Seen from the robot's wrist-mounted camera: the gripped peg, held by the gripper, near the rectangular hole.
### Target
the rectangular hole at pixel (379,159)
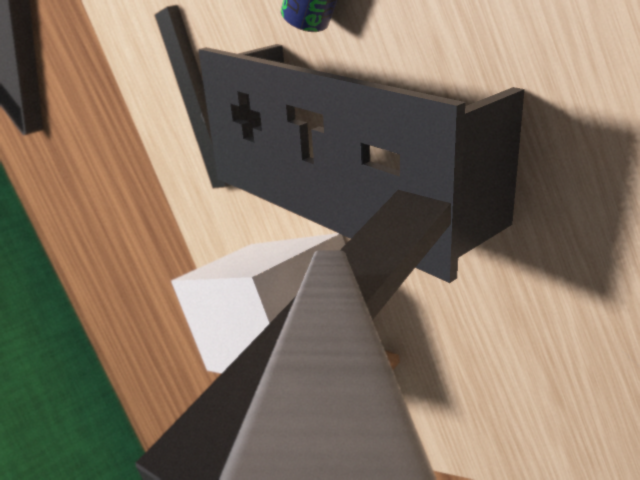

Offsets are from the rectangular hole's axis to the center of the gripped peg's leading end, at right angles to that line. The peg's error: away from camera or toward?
Toward the camera.
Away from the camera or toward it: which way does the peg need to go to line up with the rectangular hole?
away
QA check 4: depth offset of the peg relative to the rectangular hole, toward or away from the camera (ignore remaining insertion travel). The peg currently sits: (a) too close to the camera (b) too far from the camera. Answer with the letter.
a
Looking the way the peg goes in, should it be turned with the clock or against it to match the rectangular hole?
Against it
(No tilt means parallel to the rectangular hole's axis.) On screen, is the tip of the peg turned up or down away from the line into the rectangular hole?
up
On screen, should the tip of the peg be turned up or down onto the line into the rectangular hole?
down
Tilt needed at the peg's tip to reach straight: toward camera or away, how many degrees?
Toward, 4.4°
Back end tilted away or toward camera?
toward
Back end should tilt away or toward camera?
away
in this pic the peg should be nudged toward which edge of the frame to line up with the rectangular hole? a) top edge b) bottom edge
a
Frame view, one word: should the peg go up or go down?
up
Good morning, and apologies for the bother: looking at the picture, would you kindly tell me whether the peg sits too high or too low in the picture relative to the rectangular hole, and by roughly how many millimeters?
Too low, by 12.9 mm
